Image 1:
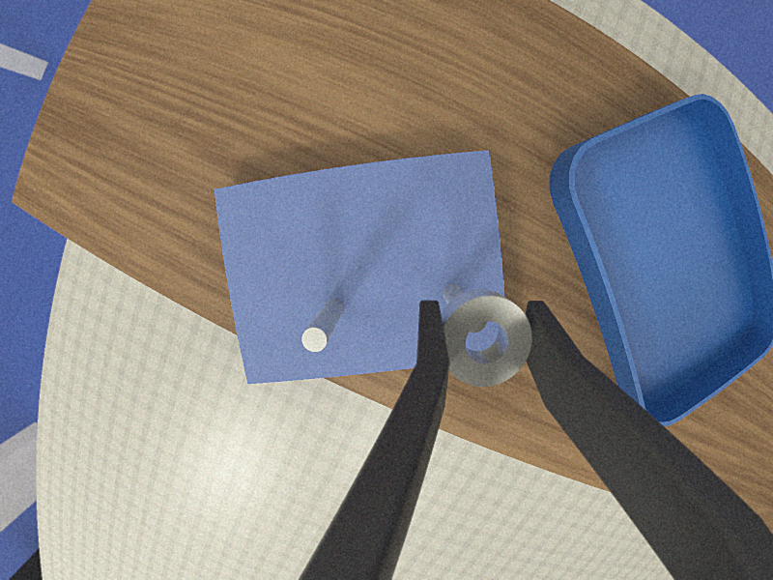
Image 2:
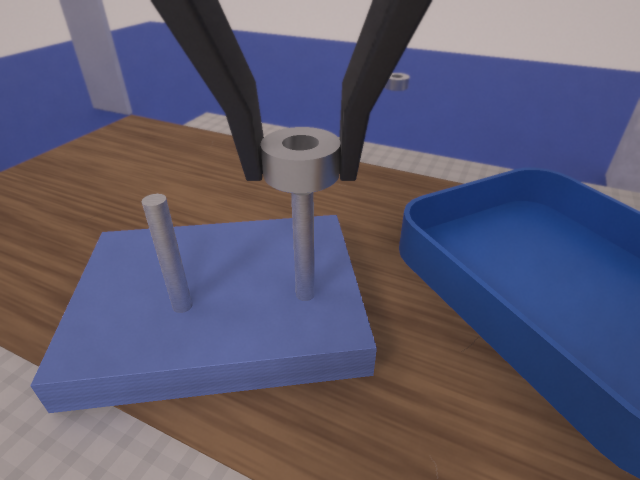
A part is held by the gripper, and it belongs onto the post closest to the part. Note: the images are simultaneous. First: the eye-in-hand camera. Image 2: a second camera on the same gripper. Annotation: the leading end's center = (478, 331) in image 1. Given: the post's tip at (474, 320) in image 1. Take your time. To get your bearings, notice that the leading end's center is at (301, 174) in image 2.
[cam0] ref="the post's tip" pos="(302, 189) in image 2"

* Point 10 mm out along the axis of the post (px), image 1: (481, 329)
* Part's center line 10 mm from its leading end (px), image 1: (486, 341)
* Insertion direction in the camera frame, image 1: [0.01, -0.16, 0.99]
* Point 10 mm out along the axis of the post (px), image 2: (301, 161)
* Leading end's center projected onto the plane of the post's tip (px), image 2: (302, 192)
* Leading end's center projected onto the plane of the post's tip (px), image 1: (474, 326)

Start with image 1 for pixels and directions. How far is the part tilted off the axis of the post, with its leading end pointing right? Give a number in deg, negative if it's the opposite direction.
0

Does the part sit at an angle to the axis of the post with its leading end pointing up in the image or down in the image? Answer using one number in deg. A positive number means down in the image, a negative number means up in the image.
0

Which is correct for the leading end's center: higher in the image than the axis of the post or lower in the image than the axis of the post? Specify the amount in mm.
1.6 mm lower

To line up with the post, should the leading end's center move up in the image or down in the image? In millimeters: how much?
1.6 mm up

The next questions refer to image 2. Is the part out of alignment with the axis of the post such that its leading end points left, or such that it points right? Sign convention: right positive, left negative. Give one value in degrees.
0

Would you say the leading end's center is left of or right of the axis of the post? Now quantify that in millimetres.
0.1 mm left

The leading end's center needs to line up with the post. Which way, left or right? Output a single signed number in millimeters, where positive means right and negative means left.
0.1
